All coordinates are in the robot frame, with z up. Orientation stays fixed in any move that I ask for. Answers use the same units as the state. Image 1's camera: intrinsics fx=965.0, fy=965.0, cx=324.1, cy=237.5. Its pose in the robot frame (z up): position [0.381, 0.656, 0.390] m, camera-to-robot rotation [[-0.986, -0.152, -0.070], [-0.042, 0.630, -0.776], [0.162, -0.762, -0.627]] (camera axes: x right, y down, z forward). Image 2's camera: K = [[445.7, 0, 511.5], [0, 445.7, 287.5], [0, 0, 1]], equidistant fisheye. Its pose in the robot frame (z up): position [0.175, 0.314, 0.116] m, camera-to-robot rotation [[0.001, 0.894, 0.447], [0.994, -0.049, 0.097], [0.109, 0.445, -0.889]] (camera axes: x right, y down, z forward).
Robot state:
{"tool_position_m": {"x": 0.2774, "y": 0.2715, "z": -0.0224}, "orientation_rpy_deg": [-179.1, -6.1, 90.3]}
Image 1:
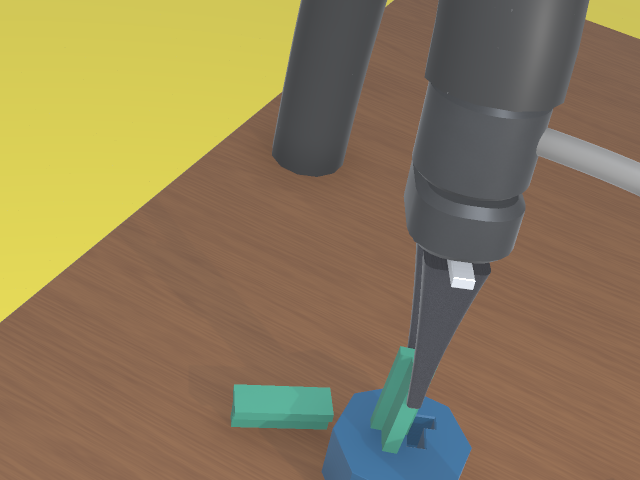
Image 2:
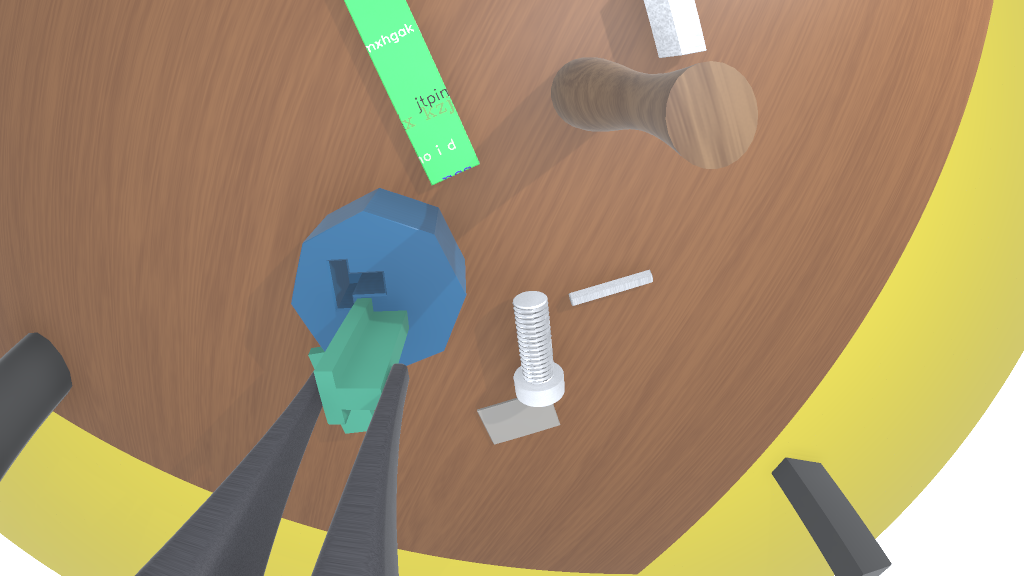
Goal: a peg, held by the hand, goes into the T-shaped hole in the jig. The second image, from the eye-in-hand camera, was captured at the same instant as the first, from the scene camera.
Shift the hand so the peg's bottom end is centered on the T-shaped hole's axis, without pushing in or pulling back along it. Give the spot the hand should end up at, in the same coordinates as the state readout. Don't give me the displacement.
{"x": 0.2596, "y": 0.2606, "z": -0.0224}
